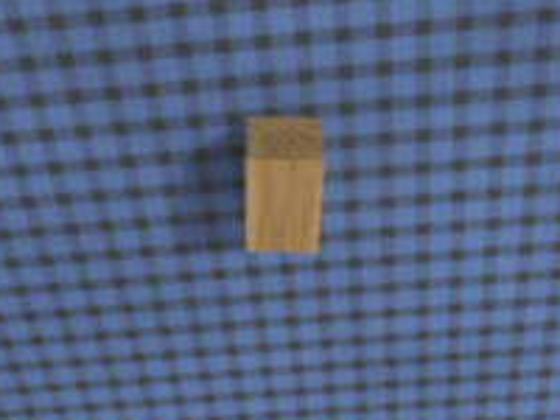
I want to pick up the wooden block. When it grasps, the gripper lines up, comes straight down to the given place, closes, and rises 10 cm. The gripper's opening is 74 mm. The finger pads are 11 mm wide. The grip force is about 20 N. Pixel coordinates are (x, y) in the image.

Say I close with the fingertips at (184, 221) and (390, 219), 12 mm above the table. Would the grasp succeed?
Yes.
